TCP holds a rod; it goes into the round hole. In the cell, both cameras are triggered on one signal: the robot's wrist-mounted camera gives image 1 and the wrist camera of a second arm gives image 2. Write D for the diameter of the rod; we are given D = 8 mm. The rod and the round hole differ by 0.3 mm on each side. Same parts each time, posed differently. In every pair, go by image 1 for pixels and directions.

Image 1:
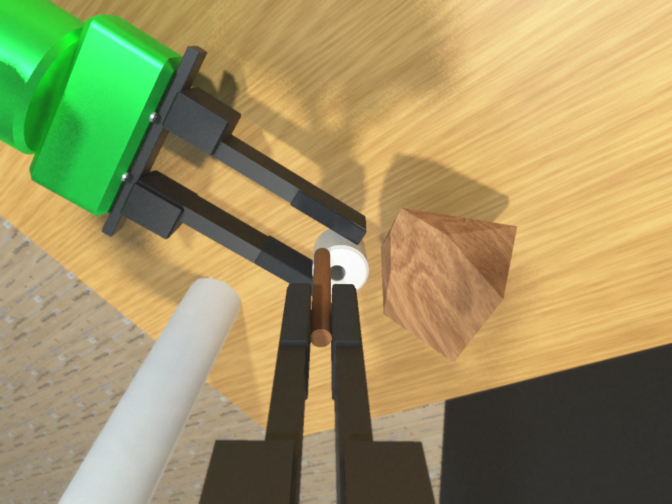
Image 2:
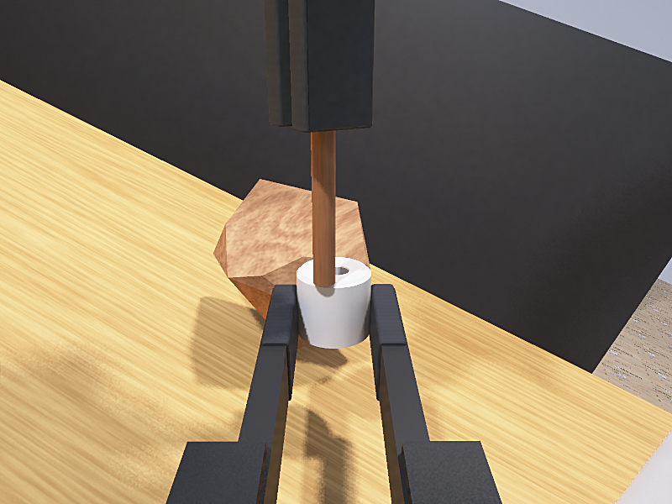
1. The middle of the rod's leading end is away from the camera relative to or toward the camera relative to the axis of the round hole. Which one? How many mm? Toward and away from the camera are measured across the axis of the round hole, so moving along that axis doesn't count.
10.2 mm toward

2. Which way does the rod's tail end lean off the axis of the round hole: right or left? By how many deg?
0°

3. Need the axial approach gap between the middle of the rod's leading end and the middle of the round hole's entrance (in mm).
0.2

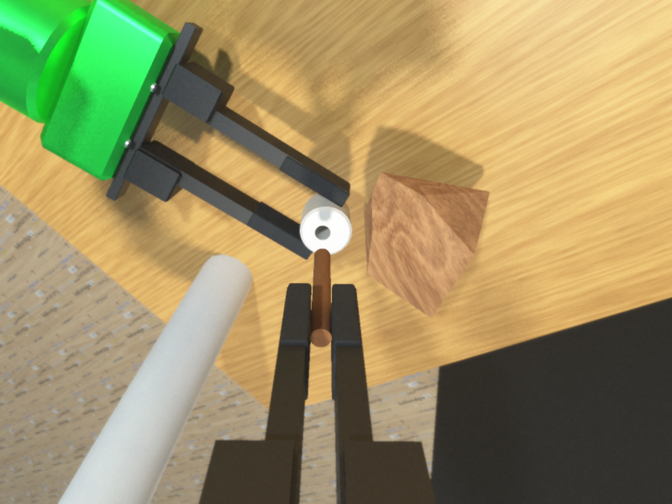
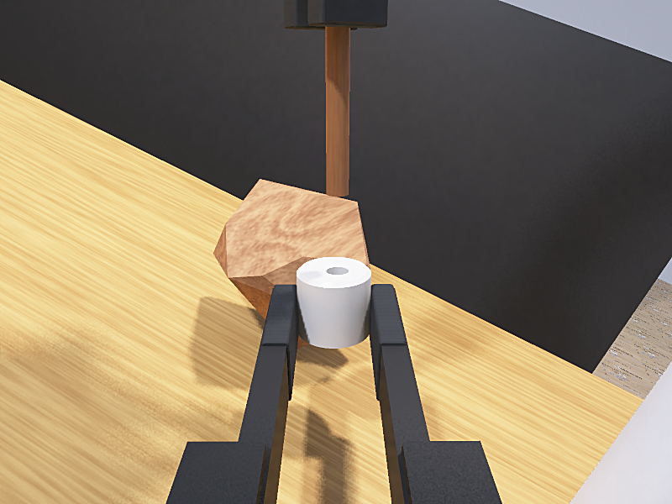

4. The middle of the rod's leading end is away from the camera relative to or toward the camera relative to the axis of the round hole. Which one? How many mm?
0.0 mm

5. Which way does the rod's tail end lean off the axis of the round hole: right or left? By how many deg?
0°

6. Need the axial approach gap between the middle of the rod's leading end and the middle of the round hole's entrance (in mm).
29.6

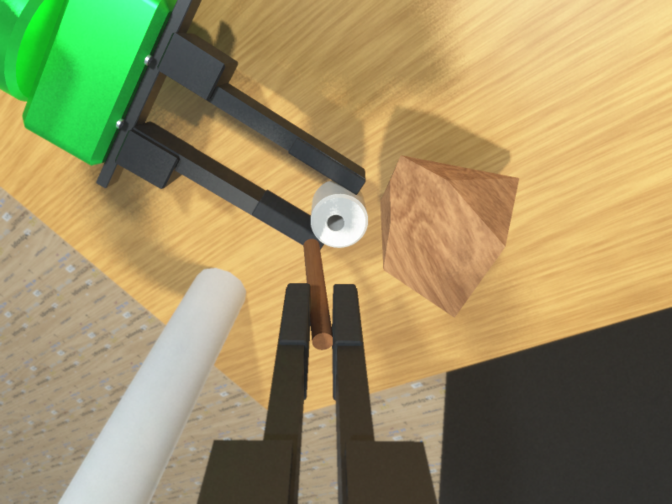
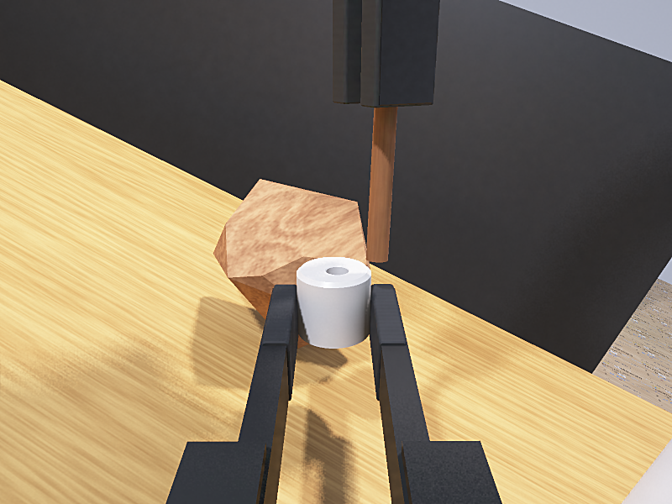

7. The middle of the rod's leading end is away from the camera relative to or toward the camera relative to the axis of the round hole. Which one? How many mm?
9.7 mm away

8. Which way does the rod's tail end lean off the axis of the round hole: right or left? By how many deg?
5° right

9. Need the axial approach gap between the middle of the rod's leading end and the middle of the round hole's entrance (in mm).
6.3

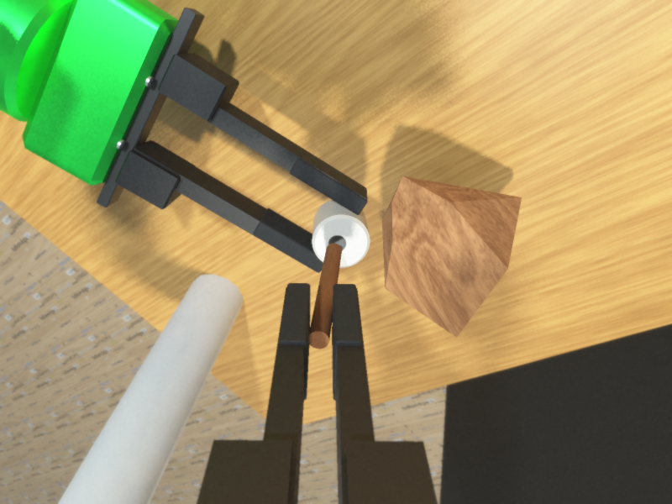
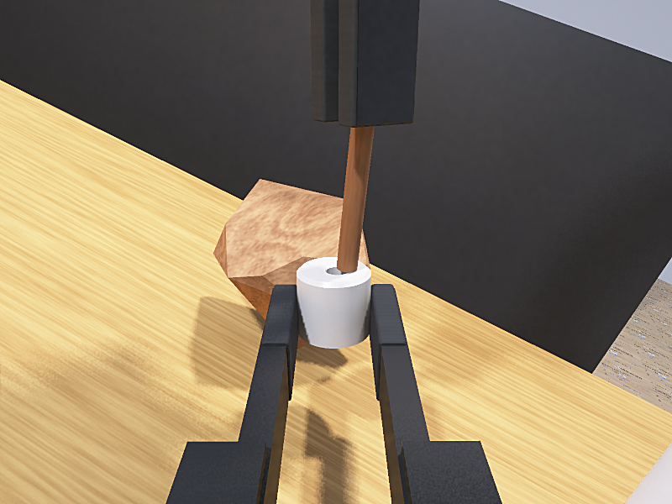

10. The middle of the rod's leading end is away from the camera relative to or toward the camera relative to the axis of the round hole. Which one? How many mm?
3.1 mm away

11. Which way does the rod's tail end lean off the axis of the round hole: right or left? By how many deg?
5° left

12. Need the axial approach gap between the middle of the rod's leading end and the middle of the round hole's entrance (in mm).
0.8

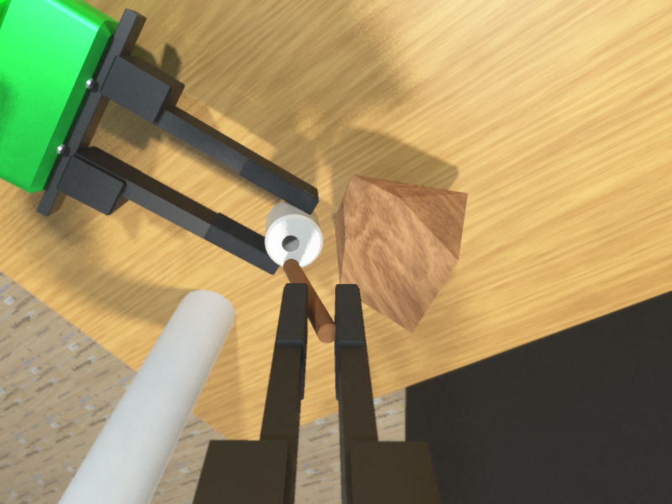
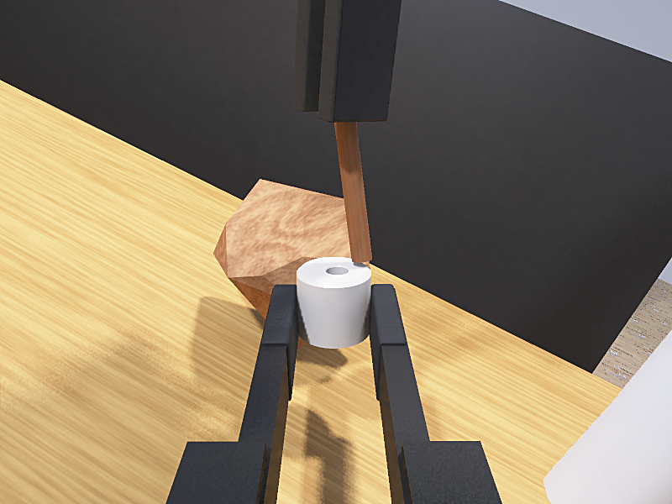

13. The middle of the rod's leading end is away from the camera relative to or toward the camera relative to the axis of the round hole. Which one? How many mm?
11.0 mm away

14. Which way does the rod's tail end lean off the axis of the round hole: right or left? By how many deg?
9° right

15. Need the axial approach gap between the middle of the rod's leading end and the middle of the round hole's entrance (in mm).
2.1

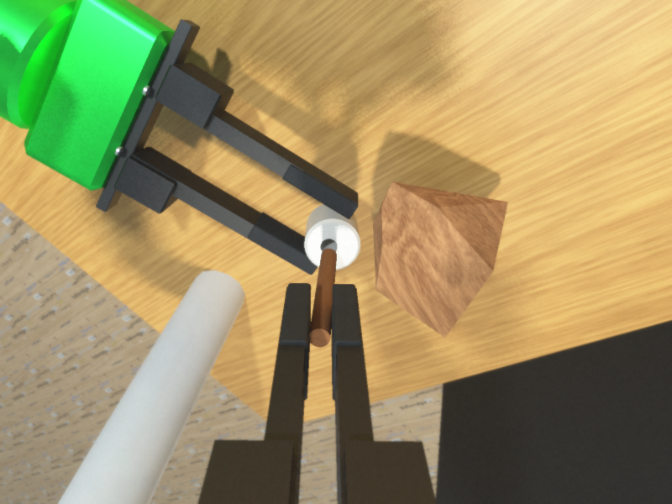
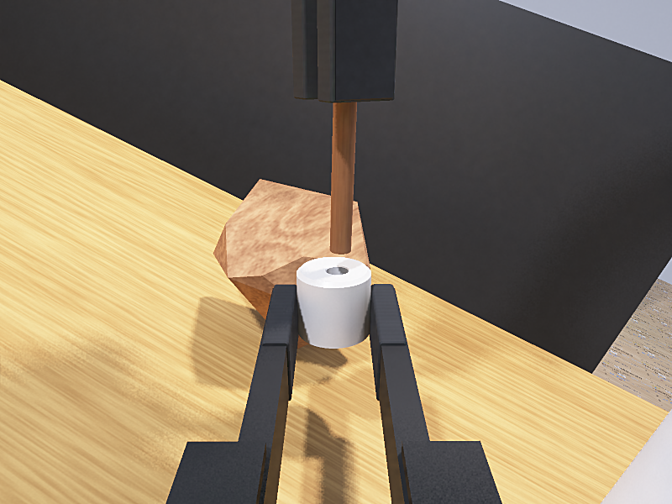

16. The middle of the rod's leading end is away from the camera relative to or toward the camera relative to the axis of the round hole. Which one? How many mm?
1.3 mm away

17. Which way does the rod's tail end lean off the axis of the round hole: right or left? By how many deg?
3° left

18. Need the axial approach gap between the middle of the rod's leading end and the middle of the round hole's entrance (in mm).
7.8
